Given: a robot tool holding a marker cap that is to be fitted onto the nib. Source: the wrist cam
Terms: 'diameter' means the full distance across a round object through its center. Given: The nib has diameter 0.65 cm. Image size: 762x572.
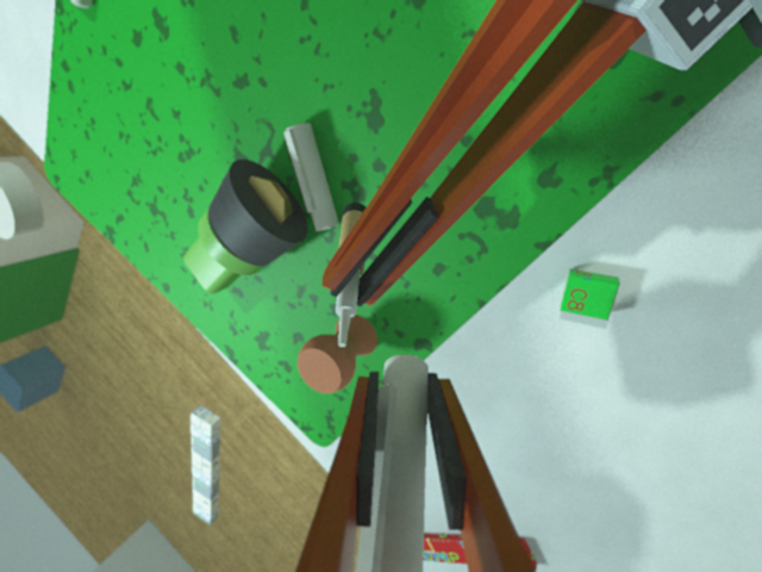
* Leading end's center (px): (406, 366)
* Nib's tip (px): (342, 345)
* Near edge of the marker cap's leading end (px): (408, 354)
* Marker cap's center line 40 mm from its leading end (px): (392, 551)
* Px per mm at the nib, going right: 3.6
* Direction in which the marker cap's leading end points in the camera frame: [0.12, -0.71, 0.69]
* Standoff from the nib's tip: 7.3 mm
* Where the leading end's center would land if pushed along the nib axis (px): (406, 342)

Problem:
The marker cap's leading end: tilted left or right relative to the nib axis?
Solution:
Right

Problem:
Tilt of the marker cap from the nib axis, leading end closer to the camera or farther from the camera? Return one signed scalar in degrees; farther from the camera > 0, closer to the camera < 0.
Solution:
4.8

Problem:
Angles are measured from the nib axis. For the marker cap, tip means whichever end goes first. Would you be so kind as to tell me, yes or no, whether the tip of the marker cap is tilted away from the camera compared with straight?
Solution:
Yes

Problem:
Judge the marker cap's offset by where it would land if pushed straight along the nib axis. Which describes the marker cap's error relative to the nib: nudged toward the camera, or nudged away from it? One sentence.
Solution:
It's nudged toward the camera.

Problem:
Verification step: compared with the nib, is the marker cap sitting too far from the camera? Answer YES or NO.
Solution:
NO
